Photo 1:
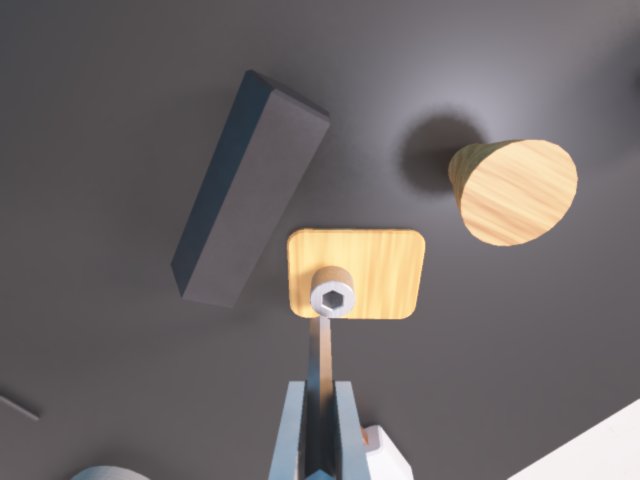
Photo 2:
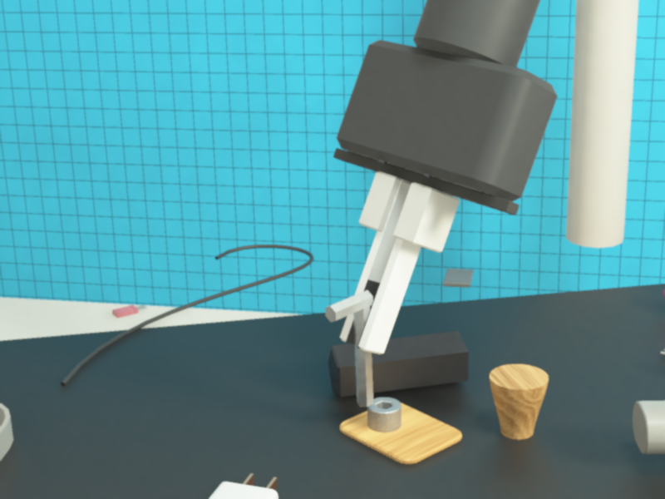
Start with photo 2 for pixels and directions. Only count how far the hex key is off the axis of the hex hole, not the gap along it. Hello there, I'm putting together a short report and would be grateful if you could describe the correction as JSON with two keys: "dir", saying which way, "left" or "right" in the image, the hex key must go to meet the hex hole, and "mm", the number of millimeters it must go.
{"dir": "right", "mm": 10.6}
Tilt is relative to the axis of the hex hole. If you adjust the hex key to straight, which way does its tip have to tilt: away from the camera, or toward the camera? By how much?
Toward the camera, 3.2 degrees
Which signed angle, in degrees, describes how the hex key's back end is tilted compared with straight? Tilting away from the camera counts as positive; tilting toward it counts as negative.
-3.2°
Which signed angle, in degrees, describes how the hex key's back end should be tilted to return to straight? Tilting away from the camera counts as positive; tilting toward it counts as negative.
+3.2°
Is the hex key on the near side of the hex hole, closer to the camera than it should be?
Yes
